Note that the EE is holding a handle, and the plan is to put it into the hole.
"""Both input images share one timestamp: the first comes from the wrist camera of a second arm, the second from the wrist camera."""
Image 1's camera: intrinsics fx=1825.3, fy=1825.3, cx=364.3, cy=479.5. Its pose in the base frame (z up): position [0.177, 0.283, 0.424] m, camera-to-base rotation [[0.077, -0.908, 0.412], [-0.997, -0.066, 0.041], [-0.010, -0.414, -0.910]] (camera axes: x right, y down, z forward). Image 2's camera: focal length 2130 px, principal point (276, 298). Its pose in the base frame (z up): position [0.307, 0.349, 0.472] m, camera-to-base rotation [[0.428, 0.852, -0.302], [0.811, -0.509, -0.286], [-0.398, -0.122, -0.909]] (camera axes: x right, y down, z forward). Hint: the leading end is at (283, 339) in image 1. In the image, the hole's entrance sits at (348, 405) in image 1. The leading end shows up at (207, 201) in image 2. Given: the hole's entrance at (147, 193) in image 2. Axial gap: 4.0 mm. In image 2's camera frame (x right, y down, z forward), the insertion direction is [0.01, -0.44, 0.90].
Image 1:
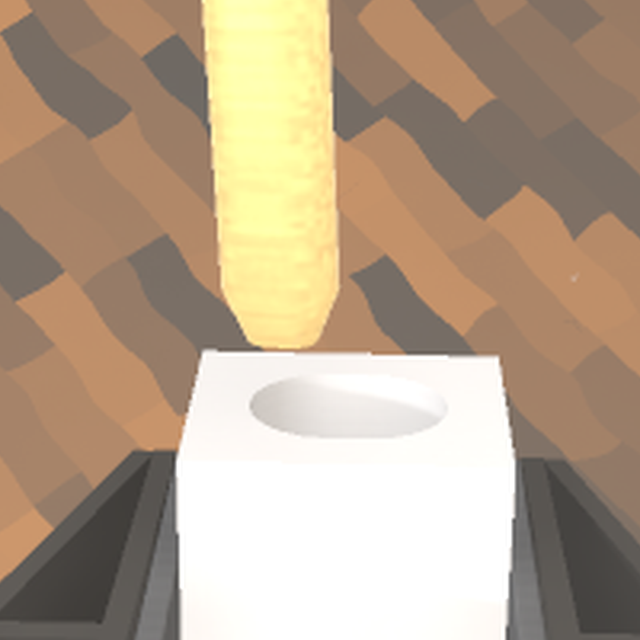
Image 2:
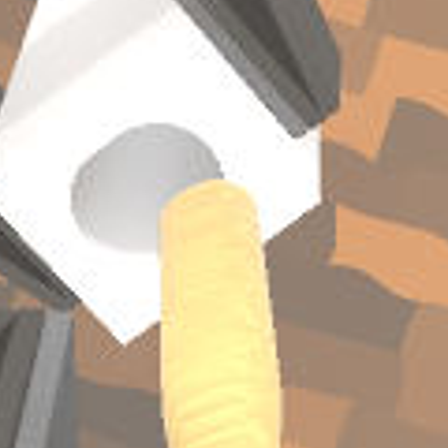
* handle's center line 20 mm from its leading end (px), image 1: (268, 66)
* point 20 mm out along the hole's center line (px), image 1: (353, 137)
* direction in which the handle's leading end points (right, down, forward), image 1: [0.03, 0.92, 0.39]
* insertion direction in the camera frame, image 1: [-0.02, 0.90, 0.43]
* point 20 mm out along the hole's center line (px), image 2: (131, 291)
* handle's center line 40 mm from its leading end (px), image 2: (223, 428)
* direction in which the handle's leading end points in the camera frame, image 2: [-0.06, -0.44, 0.90]
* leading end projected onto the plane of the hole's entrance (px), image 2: (209, 183)
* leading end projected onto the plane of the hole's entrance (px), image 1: (283, 389)
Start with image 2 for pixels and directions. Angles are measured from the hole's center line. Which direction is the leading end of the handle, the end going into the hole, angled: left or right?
left
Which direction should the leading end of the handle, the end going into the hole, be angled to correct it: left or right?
right
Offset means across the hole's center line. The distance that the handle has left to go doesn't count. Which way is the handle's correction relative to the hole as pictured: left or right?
Left
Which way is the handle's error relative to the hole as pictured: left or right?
Right
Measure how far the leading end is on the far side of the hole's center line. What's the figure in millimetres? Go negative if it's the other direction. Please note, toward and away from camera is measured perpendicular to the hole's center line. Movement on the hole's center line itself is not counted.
-1.7
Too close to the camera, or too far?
Too close.
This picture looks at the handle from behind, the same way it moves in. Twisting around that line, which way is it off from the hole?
Clockwise.
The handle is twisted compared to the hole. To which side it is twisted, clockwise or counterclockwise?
Clockwise
